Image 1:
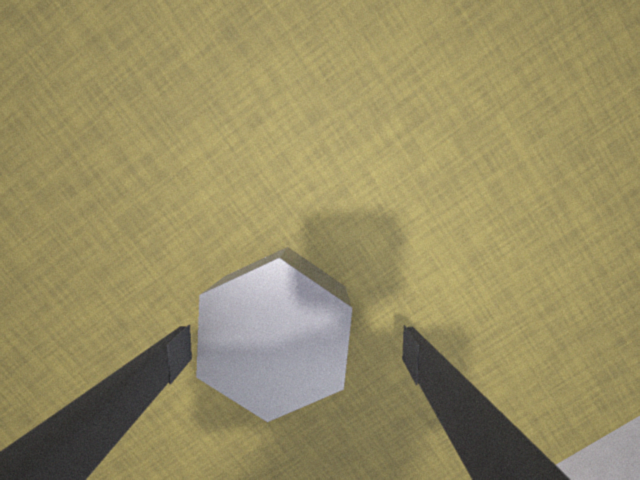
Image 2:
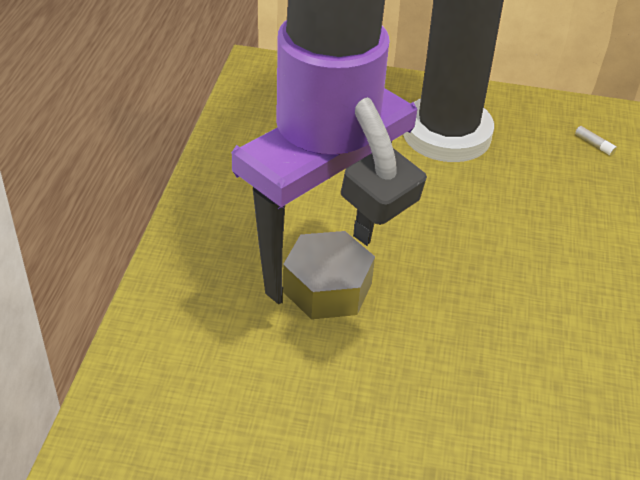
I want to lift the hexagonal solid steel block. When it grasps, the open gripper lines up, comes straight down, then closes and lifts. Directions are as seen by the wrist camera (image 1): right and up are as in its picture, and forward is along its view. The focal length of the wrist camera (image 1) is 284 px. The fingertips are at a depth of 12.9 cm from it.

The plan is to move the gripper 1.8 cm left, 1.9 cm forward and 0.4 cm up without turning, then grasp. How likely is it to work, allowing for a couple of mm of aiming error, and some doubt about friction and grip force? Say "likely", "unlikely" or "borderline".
likely
